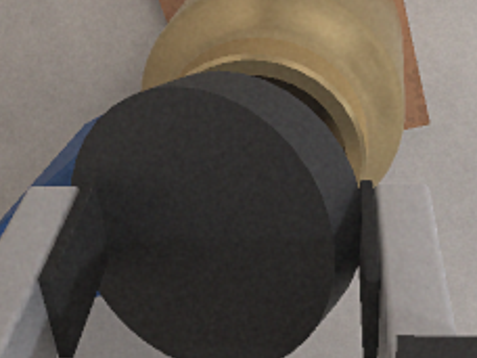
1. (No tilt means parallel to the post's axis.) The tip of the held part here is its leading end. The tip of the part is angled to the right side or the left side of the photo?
It is angled to the right side.
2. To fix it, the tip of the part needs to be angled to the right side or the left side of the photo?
It needs to be angled to the left side.
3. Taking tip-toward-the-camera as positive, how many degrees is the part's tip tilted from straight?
-4 degrees
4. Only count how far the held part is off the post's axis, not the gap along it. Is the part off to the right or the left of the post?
It's off to the left.
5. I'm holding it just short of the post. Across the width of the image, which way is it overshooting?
To the left.
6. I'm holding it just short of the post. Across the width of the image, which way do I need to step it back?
To the right.
